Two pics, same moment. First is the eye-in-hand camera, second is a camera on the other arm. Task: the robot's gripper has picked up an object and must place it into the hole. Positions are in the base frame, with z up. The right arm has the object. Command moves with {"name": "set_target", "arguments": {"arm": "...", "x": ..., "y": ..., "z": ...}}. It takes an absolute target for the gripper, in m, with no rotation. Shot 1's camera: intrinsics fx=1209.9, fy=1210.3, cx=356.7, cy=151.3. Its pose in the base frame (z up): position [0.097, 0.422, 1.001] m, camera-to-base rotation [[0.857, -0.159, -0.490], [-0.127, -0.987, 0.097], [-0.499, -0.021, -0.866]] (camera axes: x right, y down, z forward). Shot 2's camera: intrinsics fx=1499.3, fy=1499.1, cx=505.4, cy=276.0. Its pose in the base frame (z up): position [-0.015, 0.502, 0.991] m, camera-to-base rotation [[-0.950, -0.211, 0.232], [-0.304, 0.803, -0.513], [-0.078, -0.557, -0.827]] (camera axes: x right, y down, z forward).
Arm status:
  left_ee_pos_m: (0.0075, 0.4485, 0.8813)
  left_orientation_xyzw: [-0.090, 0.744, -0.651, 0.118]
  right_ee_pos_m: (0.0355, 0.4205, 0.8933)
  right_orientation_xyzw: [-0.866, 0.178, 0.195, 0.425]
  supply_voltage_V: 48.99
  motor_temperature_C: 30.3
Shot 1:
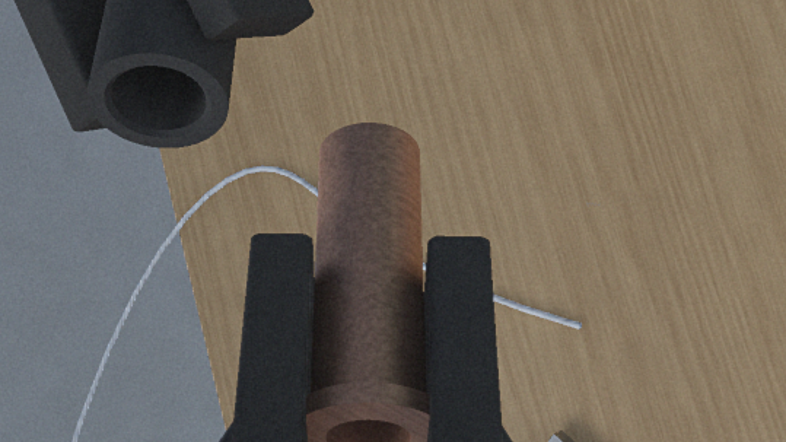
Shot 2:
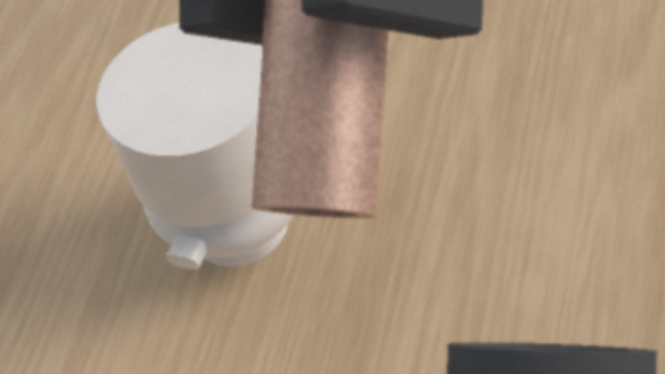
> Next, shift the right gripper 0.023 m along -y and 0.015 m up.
{"name": "set_target", "arguments": {"arm": "right", "x": 0.0355, "y": 0.3975, "z": 0.9083}}
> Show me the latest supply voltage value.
48.99 V
